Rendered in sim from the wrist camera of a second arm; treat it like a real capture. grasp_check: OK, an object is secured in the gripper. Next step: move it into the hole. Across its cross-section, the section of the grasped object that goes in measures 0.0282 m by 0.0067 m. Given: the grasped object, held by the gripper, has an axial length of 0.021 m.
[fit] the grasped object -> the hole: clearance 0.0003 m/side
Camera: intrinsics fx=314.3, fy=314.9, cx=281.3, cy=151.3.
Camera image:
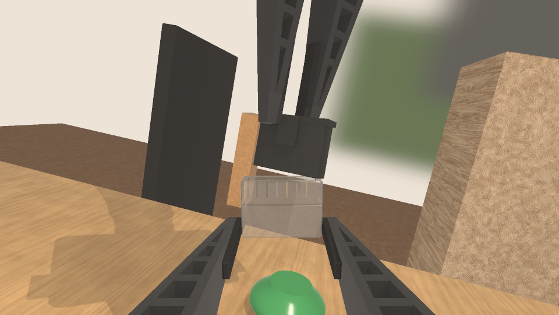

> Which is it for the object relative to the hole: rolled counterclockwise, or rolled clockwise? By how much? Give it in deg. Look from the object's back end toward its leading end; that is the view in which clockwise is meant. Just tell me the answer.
clockwise, 34°

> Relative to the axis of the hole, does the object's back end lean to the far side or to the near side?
far side

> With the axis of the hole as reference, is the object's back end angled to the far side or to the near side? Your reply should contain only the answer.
far side

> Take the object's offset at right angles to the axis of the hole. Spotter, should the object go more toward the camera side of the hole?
No

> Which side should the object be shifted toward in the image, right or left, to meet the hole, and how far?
Left, 2.0 mm

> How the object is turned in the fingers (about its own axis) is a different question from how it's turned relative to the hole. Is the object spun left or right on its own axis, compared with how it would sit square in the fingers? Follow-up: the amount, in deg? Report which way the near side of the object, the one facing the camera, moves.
right, 23°

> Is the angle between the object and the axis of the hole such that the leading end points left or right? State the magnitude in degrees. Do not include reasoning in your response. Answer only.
left, 10°

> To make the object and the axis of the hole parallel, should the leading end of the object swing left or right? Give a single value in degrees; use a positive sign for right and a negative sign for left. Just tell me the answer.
10

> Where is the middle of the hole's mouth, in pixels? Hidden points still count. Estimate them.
(281, 178)

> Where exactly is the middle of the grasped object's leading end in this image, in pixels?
(286, 171)

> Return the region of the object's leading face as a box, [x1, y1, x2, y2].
[252, 164, 324, 179]

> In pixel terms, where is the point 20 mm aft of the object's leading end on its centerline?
(296, 119)

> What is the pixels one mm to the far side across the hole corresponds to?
0.5

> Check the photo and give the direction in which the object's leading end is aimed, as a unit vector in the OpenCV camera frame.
[-0.17, 0.99, 0.00]

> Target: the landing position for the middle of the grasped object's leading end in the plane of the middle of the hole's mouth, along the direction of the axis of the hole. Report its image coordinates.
(286, 186)

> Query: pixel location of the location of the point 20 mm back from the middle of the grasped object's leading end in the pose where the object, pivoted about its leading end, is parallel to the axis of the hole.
(287, 117)
